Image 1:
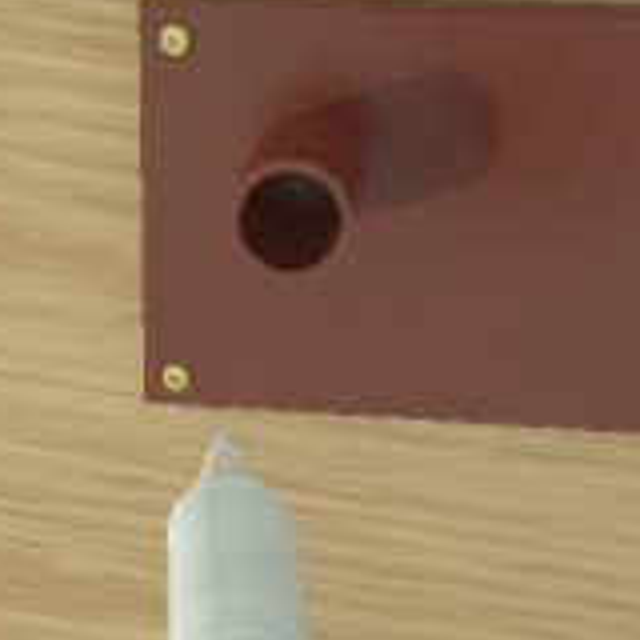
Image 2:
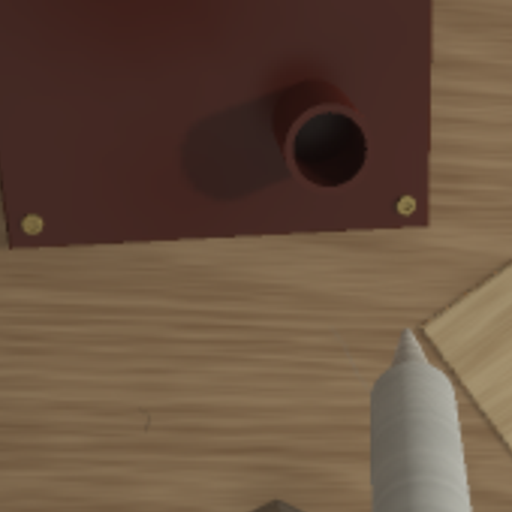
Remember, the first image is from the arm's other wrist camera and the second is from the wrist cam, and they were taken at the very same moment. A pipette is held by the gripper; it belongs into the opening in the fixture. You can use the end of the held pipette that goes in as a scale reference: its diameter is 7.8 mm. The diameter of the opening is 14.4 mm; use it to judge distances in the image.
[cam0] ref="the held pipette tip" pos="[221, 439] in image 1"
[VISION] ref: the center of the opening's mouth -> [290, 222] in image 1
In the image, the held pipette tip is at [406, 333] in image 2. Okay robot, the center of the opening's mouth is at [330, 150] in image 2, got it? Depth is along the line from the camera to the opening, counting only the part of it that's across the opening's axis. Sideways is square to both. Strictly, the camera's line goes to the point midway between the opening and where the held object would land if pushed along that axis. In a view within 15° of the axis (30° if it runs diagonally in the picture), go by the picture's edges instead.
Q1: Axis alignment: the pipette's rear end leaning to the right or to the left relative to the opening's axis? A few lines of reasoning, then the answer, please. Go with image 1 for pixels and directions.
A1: Leading end at [221, 439]
30 mm back along its center line: [233, 580]
If it were straight, that would be at [175, 590]
The difference has a component of 52.4 px to the right
At about 11.89 px/mm, that's 52.4 / 11.89 = 4.4 mm
Its rear end leans asin(4.4 / 30) = 8° that way, so its leading end points to the left
=> right
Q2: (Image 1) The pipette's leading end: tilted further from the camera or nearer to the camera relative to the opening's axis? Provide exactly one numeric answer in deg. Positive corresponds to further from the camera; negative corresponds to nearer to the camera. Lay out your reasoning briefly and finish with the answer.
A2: Leading end at [221, 439]
30 mm back along its center line: [233, 580]
If it were straight, that would be at [175, 590]
The difference has a component of 24.6 px nearer to the camera
At about 10.22 px/mm, that's 24.6 / 10.22 = 2.4 mm
Its rear end leans asin(2.4 / 30) = 5° that way, so its leading end points further from the camera
=> +5
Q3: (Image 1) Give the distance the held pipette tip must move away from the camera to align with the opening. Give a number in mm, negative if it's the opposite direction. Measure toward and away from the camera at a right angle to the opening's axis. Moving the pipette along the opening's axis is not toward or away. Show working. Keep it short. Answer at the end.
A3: Image 1: leading end at [221, 439], opening at [290, 222]
Image 2: leading end at [406, 333], opening at [330, 150]
Let g be the gap along the axis, d the offset away from image 1's camera, and s the offset to the right in image 1
s ≈ -0.3 mm
In image 1 it looks 21.6 mm out along the axis: 0.33 g + 0.94 d = 21.6
In image 2 it looks 26.6 mm out along the axis: 0.27 g - 0.69 d - 0.67 s = 26.6
Solving: g = 82.5 mm, d = -6.0 mm
=> +6.0
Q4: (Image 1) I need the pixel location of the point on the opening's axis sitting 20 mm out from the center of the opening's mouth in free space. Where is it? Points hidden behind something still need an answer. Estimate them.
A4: [274, 272]
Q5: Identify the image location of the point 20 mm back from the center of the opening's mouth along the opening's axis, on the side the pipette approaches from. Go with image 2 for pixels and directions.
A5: [346, 176]
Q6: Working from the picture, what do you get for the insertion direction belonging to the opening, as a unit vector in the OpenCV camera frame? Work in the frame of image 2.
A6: [-0.18, -0.47, 0.86]
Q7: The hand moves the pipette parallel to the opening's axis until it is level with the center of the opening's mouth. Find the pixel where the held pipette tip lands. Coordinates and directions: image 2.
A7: [324, 179]
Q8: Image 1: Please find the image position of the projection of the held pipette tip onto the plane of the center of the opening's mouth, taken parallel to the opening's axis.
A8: [299, 182]
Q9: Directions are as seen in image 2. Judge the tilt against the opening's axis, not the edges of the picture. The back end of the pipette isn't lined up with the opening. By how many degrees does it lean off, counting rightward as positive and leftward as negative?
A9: -9°
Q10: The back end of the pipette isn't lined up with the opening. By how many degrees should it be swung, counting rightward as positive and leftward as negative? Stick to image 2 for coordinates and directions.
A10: +9°
